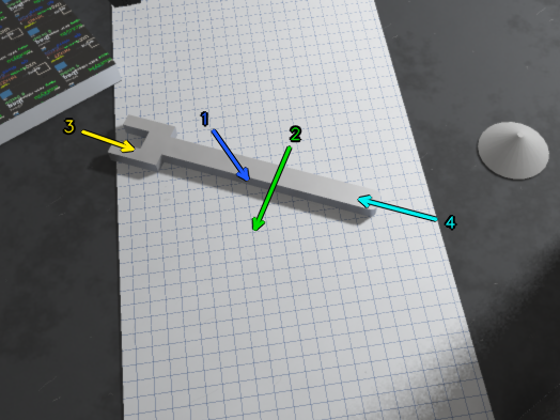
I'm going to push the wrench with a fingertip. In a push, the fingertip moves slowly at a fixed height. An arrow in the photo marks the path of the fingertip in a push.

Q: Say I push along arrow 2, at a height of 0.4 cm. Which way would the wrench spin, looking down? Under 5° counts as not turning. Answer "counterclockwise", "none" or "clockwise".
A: clockwise
